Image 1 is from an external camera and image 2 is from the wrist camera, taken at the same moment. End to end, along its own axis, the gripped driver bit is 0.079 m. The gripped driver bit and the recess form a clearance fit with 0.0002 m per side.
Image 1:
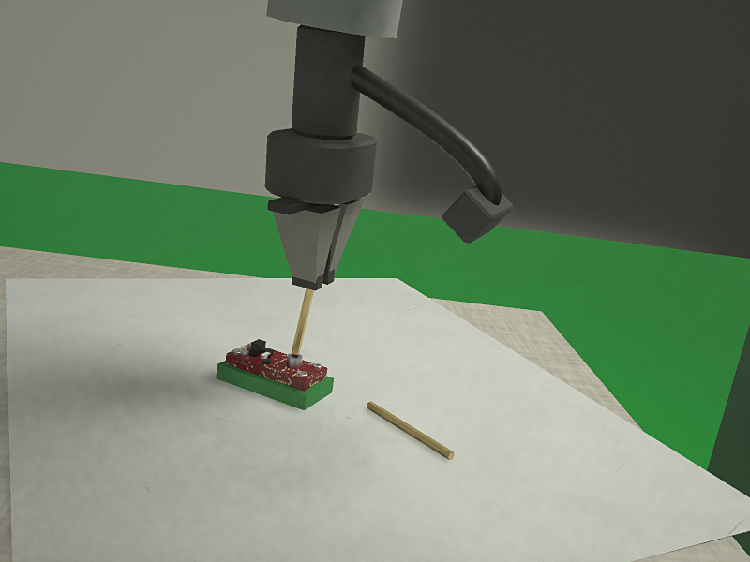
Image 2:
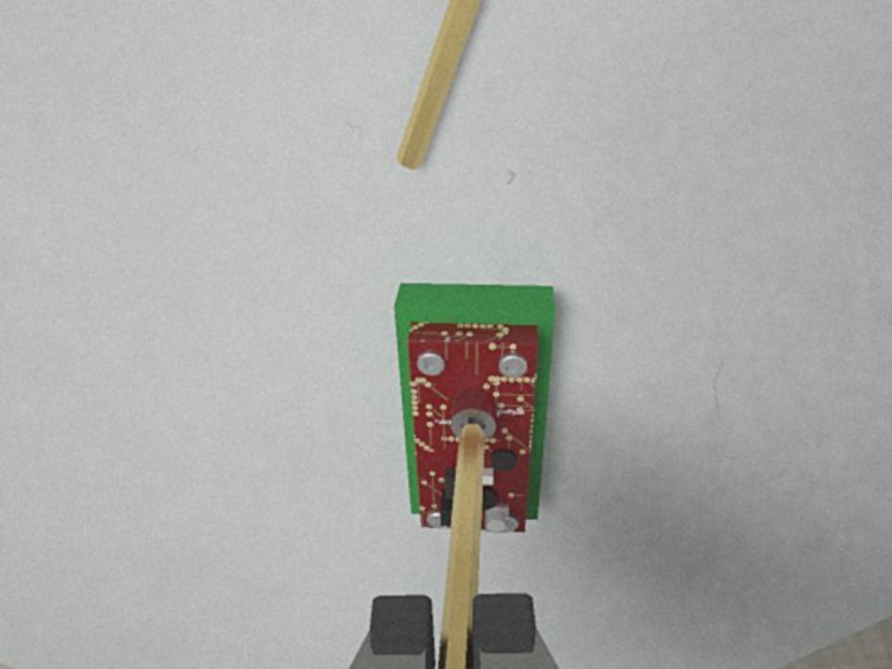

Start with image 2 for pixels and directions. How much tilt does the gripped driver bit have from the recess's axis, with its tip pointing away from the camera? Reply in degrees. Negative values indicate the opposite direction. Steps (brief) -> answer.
If it were straight, the gripped driver bit would be seen about 43° from end-on
It's seen about 36° from end-on
Its back end leans 43 - 36 = 7° towards the camera, so its tip points away from the camera
So: 7
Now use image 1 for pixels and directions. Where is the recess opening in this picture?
(295, 356)
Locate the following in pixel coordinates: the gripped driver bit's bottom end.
(295, 353)
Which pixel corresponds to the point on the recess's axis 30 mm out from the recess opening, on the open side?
(299, 315)
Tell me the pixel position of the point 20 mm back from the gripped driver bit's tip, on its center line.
(301, 327)
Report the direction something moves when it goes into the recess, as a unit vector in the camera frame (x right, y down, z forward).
[-0.14, 0.95, 0.26]
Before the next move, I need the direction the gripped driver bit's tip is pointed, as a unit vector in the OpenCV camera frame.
[-0.24, 0.92, 0.32]
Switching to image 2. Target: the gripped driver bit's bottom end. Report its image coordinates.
(472, 432)
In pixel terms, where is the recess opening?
(473, 426)
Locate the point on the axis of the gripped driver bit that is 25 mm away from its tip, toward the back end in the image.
(467, 506)
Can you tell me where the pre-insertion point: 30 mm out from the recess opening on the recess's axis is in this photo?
(466, 529)
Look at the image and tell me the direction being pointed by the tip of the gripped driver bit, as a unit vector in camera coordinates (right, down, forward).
[0.08, -0.47, 0.88]
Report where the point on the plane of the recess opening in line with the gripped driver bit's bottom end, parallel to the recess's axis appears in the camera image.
(472, 426)
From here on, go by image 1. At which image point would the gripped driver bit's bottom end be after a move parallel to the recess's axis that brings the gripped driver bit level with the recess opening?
(295, 356)
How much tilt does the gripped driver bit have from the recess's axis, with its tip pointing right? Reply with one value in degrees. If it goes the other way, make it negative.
-6
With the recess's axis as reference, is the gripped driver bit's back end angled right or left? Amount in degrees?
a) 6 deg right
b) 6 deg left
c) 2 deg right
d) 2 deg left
a
